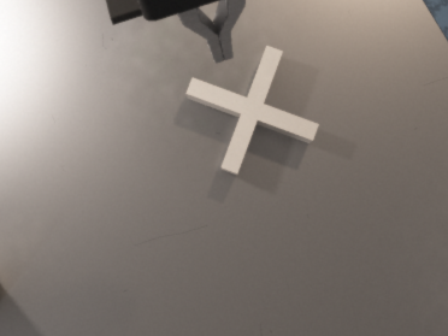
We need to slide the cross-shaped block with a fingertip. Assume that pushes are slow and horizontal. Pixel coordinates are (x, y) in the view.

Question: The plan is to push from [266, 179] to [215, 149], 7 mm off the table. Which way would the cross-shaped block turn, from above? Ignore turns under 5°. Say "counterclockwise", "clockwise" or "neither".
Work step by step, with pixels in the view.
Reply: In the view, it goes mostly left.
The center of mass is at [251, 110].
The push's line passes below the center of mass.
Pushing left, below the center of mass, turns it clockwise.
Answer: clockwise
